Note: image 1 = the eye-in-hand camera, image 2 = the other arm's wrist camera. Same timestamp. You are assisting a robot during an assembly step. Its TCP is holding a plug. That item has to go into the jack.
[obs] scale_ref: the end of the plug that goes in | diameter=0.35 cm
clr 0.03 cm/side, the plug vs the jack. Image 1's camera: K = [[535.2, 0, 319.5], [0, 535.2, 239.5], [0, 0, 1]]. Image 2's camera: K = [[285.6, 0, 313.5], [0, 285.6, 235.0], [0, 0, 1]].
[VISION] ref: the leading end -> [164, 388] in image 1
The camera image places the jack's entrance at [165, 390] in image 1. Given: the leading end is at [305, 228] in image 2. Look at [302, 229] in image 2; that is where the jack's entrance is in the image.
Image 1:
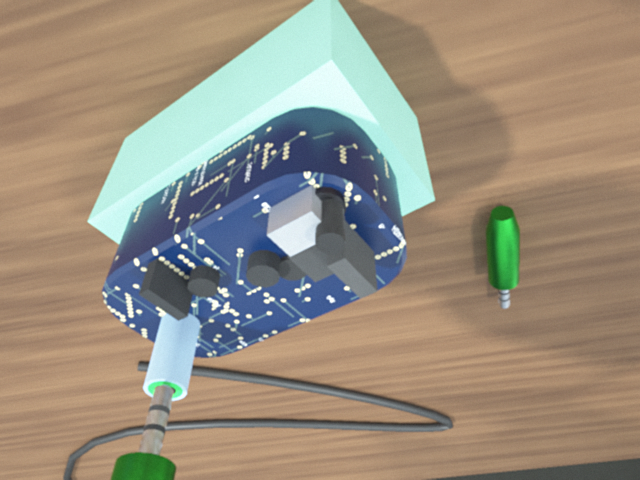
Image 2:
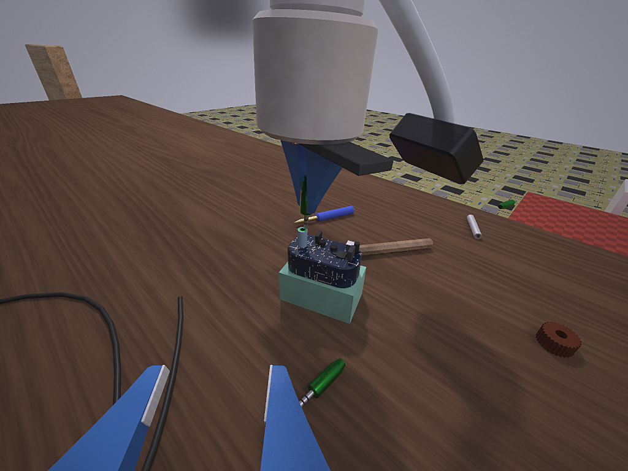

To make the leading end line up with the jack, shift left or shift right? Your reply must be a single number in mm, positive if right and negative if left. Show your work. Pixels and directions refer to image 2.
Leading end at [305, 228], jack at [302, 229]
Gap along the axis ≈ 1.1 mm
Pushed straight in, it lands at [305, 229]
Its miss has a component of 3.1 px right
Scale that way ≈ 1.25 px/mm
Offset = 3.1 / 1.25 = 2.5 mm
Final answer: -2.5
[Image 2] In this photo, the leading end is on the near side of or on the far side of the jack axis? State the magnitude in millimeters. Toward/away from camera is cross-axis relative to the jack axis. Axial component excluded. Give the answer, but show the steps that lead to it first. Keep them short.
Image 2: leading end at [305, 228], jack at [302, 229]
Image 1: leading end at [164, 388], jack at [165, 390]
Let g be the gap along the axis, d the offset away from image 2's camera, and s the offset to the right in image 2
s ≈ 2.5 mm
In image 2 it looks 1.3 mm out along the axis: 0.85 g + 0.53 d = 1.3
In image 1 it looks -0.1 mm across the axis (right is positive): -0.98 d + 0.21 s = -0.1
Solving: g = 1.1 mm, d = 0.6 mm
Final answer: 0.6 mm to the far side
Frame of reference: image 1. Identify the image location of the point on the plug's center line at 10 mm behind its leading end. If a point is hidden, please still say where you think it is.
[151, 442]
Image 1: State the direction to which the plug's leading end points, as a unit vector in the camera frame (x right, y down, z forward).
[0.00, -0.68, 0.73]
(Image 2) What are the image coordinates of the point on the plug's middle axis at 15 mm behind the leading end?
[306, 211]
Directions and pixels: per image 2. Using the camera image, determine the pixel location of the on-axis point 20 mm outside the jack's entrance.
[302, 207]
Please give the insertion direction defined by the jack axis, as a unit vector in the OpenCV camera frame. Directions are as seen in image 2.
[-0.02, 0.84, 0.55]
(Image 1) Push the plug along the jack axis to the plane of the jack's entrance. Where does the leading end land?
[166, 383]
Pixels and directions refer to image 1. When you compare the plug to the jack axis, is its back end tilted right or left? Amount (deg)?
0°
